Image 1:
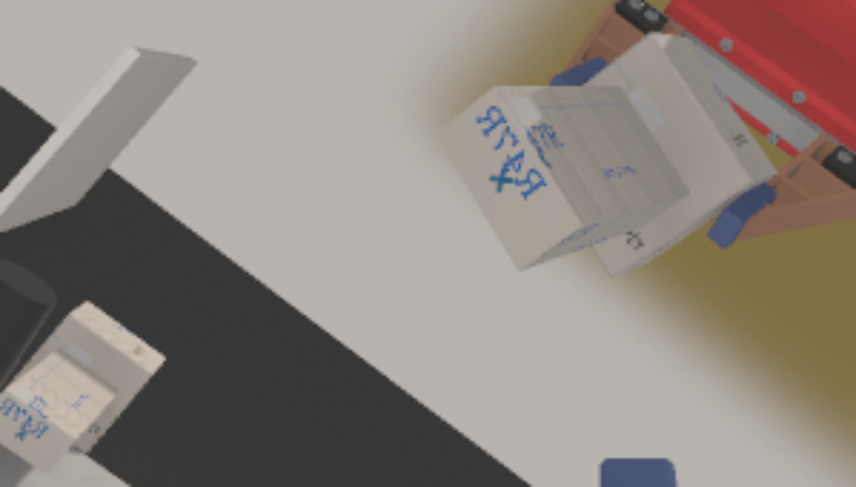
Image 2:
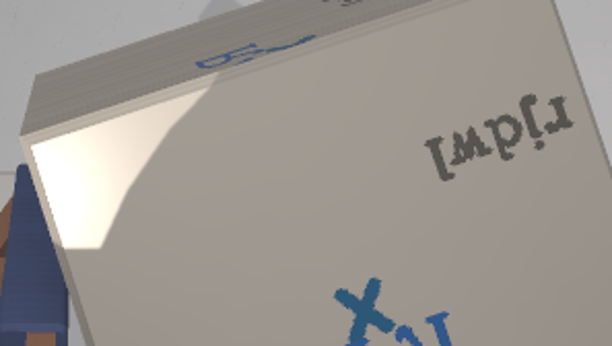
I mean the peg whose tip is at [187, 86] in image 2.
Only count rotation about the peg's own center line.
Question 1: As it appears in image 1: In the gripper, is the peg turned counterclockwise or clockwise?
Clockwise
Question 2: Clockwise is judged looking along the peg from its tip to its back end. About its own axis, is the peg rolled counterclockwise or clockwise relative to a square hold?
Clockwise
